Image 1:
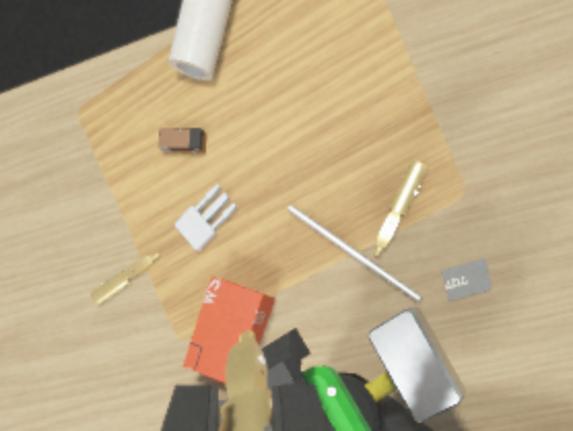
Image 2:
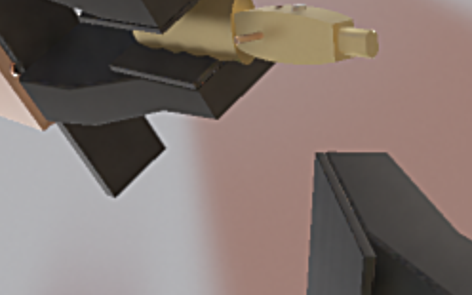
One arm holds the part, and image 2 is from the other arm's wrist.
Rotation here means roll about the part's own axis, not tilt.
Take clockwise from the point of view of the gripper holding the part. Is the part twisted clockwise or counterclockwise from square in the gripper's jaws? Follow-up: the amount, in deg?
29° counterclockwise
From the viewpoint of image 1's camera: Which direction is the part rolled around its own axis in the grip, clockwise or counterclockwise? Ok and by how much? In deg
29° counterclockwise
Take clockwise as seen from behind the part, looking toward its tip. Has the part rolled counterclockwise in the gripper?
yes
